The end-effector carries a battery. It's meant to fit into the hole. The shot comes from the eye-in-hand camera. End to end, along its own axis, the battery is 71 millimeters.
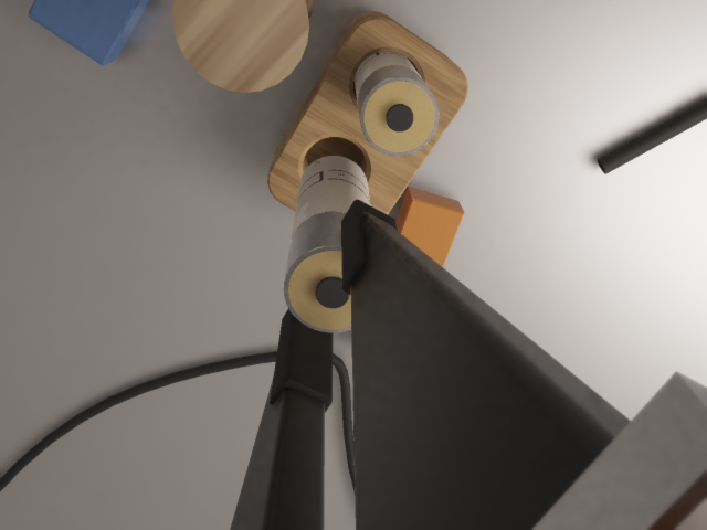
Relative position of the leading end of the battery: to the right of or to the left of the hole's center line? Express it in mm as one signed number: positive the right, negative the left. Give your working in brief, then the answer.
Tip at (333, 188), hole at (334, 169)
Gap along the axis ≈ 26.2 mm
Pushed straight in, it lands at (334, 164)
Its miss has a component of 0.8 px to the left
Scale that way ≈ 2.91 px/mm
Offset = 0.8 / 2.91 = 0.3 mm
Answer: -0.3
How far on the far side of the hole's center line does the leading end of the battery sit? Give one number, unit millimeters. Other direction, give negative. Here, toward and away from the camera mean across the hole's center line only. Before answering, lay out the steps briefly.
Tip at (333, 188), hole at (334, 169)
Gap along the axis ≈ 26.2 mm
Pushed straight in, it lands at (334, 164)
Its miss has a component of 5.1 px nearer to the camera
Scale that way ≈ 2.82 px/mm
Offset = 5.1 / 2.82 = 1.8 mm
Answer: -1.8
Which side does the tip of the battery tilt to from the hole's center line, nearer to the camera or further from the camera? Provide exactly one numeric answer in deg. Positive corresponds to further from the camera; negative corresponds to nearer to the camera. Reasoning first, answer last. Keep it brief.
If it were straight, the battery would be seen about 18° from end-on
It's seen about 18° from end-on
Its rear end leans 18 - 18 = 0°
Answer: 0
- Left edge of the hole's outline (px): (302, 169)
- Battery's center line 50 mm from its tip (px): (333, 253)
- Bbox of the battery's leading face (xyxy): [300, 155, 367, 220]
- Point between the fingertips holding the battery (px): (337, 271)
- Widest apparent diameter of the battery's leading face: 68 px
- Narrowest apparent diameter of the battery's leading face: 65 px
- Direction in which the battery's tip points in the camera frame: [-0.03, -0.42, 0.91]
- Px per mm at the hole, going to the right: 2.9
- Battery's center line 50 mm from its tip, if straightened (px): (333, 253)
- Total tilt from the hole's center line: 0 degrees
